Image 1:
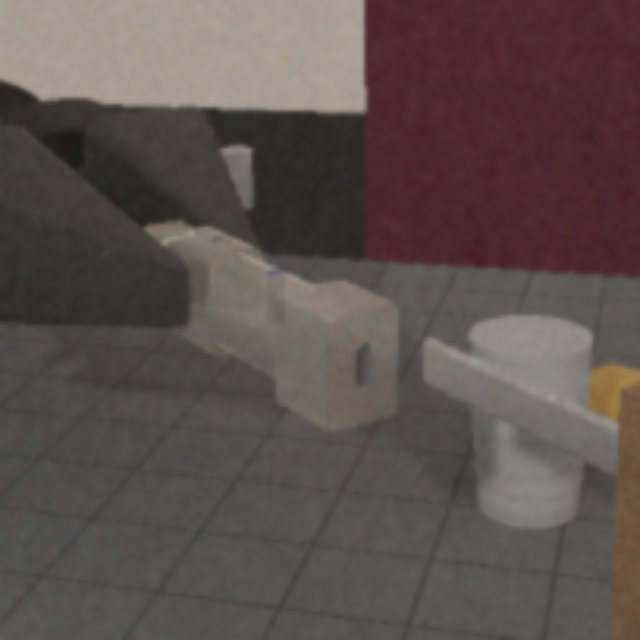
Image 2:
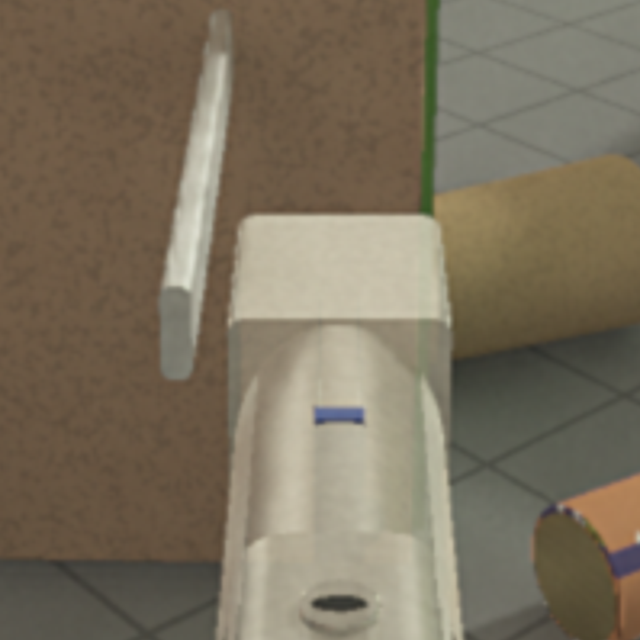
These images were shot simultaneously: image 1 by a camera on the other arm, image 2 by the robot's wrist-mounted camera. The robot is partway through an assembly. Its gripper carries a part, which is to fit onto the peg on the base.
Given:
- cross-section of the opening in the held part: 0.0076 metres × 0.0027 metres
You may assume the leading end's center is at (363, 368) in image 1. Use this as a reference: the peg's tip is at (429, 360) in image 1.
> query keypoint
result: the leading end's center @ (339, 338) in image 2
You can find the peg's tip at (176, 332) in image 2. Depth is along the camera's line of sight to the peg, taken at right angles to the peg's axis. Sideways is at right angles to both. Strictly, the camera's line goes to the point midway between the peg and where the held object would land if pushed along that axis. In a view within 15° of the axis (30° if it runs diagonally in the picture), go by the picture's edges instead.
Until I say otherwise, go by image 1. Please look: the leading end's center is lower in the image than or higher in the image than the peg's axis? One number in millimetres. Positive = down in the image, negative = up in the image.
5.5
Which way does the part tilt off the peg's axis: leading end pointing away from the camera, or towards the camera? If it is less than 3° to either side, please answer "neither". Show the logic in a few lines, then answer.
Leading end at (363, 368)
50 mm back along its center line: (202, 284)
If it were straight, that would be at (202, 284)
The difference has a component of 0.0 px towards the camera
At about 4.66 px/mm, that's 0.0 / 4.66 = 0.0 mm
Its rear end leans asin(0.0 / 50) = 0° that way
So: neither
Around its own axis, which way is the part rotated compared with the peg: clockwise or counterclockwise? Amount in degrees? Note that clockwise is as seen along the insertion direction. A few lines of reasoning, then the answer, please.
Across its leading end, its midline runs from (363, 425) to (364, 310)
Matched to the peg, that would run from (364, 425) to (363, 310)
So it's rolled about 1° counterclockwise
So: counterclockwise, 1°
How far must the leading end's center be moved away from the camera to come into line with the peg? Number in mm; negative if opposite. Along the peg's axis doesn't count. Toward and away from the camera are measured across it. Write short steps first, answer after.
Image 1: leading end at (363, 368), peg at (429, 360)
Image 2: leading end at (339, 338), peg at (176, 332)
Let g be the gap along the axis, d the offset away from image 1's camera, and s the offset downward in image 1
s ≈ 5.5 mm
In image 1 it looks 8.3 mm out along the axis: 0.68 g - 0.73 d + 0.01 s = 8.3
In image 2 it looks -1.2 mm out along the axis: 0.47 g + 0.58 d + 0.66 s = -1.2
Solving: g = 1.7 mm, d = -9.7 mm
So: 9.7
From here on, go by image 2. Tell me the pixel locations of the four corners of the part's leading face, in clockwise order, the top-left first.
(238, 214), (439, 214), (436, 458), (242, 458)
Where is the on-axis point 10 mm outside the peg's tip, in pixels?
(163, 409)
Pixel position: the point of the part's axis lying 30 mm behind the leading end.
(339, 612)
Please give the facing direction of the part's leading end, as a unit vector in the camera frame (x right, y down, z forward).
[0.00, -0.27, 0.96]
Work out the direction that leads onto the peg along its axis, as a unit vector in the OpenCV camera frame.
[0.00, -0.27, 0.96]
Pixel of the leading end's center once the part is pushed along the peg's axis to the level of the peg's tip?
(339, 326)
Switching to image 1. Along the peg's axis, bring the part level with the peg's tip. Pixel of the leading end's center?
(370, 371)
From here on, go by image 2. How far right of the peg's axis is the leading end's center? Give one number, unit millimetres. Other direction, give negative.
11.0
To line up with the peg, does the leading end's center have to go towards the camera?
no
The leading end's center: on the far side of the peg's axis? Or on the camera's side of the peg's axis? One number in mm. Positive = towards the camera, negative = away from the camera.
1.4
